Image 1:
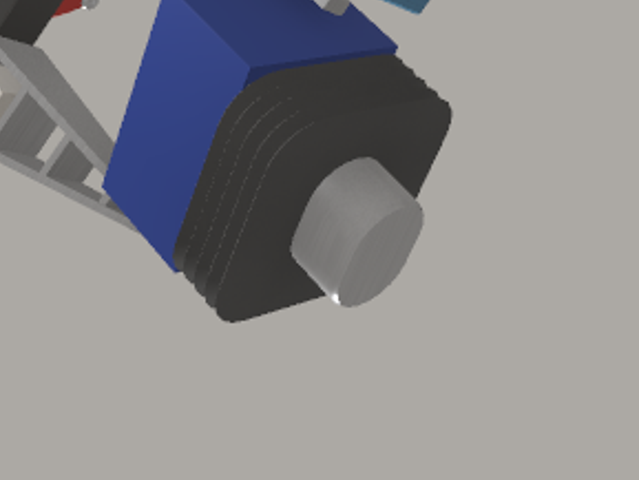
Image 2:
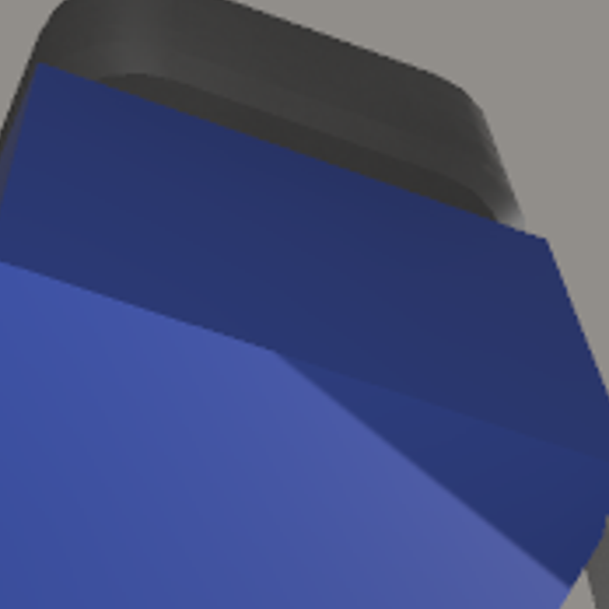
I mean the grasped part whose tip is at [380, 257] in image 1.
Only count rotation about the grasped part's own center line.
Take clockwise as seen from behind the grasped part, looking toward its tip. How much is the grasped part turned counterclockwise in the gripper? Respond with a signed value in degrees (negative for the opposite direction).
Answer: -22
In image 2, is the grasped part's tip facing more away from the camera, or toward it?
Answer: away
